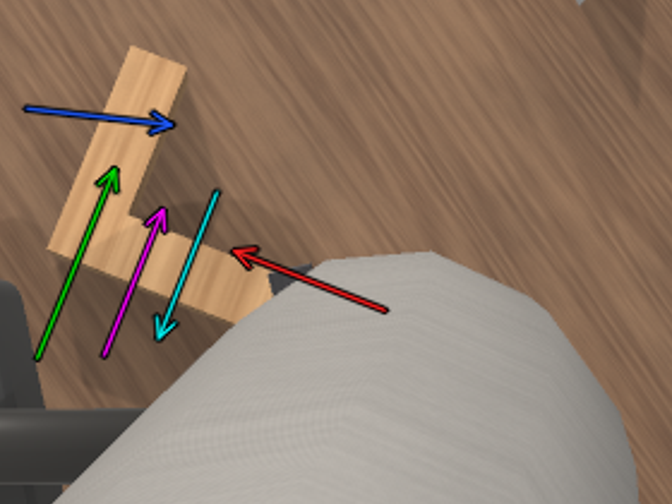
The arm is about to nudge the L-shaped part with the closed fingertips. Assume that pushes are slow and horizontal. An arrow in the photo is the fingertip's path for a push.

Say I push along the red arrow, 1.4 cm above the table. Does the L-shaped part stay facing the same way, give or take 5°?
Yes.
